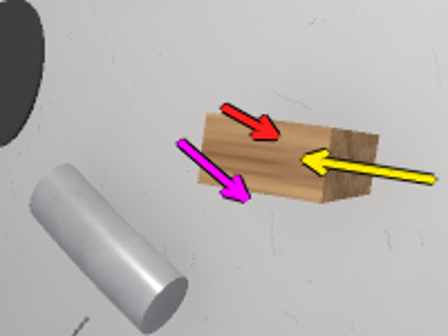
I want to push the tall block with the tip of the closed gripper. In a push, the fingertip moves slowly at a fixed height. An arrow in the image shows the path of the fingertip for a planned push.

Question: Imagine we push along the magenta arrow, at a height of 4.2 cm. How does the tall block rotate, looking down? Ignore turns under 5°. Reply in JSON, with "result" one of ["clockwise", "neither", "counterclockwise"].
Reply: {"result": "counterclockwise"}
